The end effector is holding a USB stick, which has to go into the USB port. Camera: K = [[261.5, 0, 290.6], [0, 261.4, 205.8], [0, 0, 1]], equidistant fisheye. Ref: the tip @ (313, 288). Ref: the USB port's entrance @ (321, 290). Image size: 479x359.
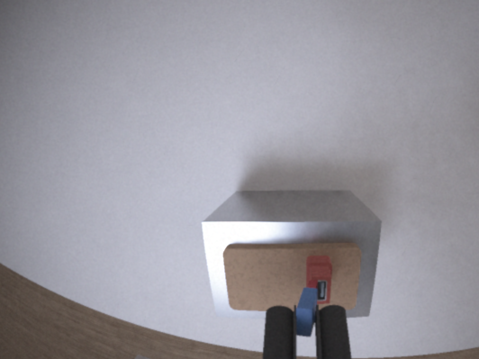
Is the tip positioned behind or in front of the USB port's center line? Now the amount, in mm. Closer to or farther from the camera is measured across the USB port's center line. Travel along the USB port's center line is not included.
in front, 2.3 mm

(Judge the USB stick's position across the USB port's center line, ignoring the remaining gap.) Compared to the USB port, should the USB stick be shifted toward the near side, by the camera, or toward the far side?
Toward the far side, 2.3 mm.

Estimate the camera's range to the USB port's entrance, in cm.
14.9 cm

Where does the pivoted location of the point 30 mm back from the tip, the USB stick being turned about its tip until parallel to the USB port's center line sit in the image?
(317, 323)

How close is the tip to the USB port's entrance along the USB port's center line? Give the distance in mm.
0.6 mm

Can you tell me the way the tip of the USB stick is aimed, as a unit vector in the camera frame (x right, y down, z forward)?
[0.22, -0.25, 0.94]

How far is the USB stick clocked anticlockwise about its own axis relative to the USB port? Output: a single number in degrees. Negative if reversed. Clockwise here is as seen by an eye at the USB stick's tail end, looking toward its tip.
0

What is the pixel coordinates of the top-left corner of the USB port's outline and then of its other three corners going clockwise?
(316, 281), (326, 281), (325, 299), (316, 299)

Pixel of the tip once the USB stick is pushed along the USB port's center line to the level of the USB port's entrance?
(313, 288)

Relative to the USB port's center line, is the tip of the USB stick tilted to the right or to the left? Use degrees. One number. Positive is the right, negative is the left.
12

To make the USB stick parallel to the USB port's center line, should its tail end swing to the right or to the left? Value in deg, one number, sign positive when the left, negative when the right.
-12
